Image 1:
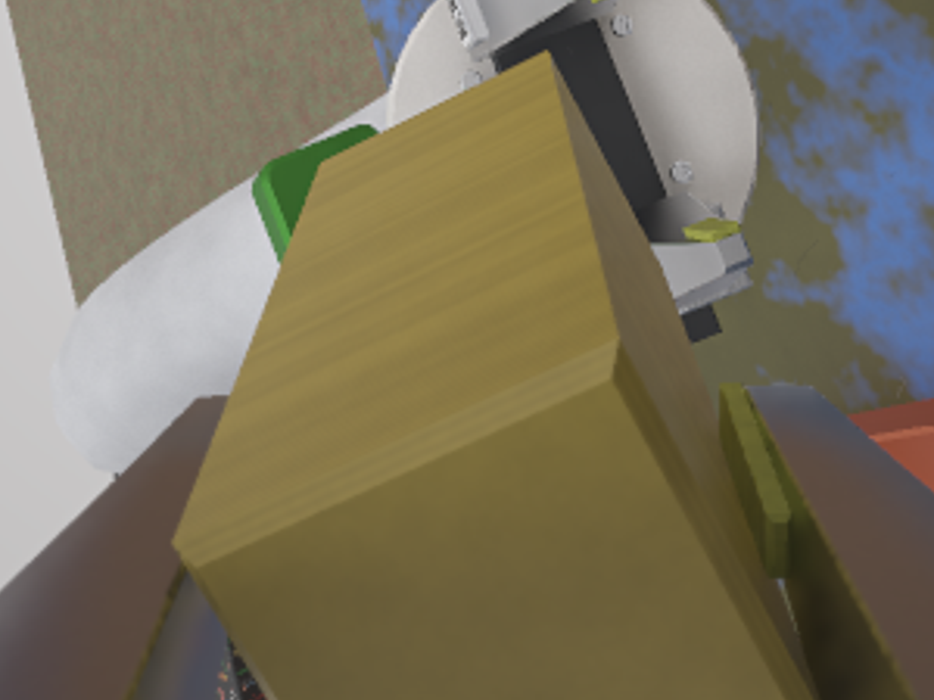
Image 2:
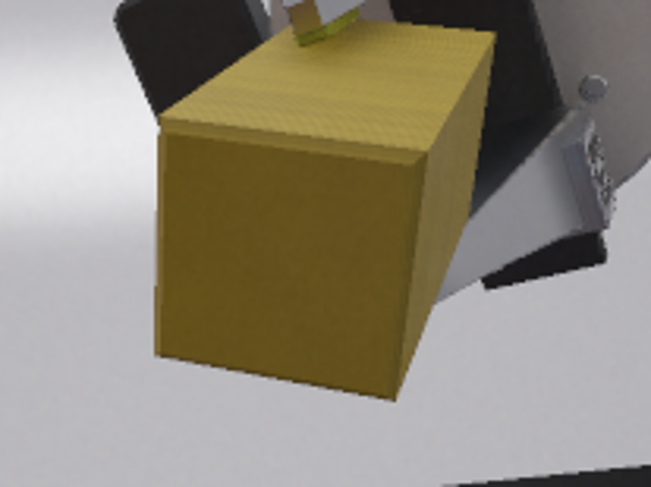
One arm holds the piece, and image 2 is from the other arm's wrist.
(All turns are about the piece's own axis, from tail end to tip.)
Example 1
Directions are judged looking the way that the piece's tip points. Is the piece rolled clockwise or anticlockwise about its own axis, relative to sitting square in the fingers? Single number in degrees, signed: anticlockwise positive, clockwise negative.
25
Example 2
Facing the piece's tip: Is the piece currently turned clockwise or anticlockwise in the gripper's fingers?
Clockwise
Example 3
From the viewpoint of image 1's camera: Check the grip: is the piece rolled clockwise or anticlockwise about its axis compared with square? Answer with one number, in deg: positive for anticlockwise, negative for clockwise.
25
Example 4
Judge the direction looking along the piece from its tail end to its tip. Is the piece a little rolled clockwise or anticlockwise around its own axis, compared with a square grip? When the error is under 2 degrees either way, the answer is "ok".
Anticlockwise
